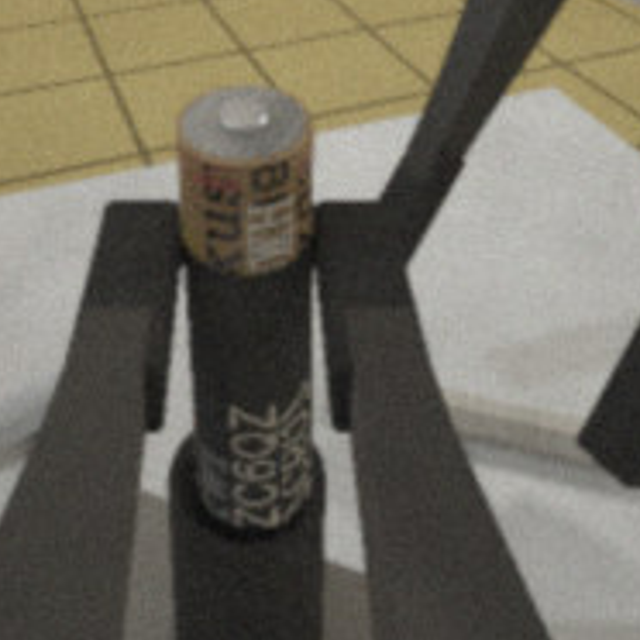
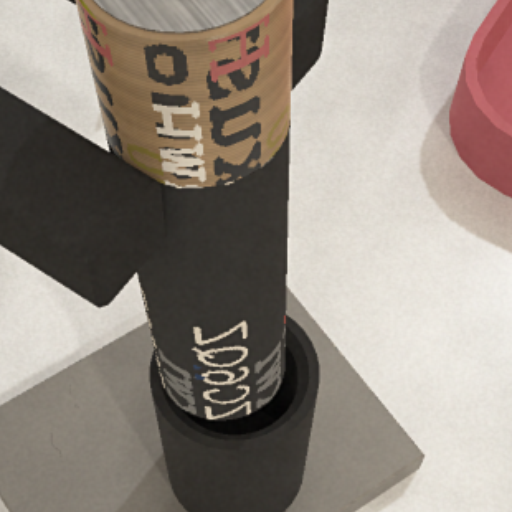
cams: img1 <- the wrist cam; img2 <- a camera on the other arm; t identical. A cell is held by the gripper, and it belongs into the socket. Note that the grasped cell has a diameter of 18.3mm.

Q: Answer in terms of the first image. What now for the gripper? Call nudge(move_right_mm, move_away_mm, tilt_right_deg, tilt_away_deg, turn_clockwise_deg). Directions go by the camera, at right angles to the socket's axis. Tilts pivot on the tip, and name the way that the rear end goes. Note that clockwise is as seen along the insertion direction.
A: nudge(-1.3, 1.3, 1, 3, 0)
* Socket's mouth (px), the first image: (247, 476)
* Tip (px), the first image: (254, 471)
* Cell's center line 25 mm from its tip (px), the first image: (251, 351)
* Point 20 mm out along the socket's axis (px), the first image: (245, 377)
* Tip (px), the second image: (222, 365)
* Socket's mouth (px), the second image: (234, 372)
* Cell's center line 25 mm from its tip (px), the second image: (211, 260)
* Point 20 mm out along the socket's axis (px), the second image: (233, 299)
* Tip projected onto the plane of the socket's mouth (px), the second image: (222, 373)
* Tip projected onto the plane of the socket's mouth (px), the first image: (255, 483)

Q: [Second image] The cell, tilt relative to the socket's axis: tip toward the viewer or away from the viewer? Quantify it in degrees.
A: 2° toward

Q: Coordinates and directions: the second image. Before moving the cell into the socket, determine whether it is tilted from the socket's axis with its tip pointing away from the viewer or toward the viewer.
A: Toward
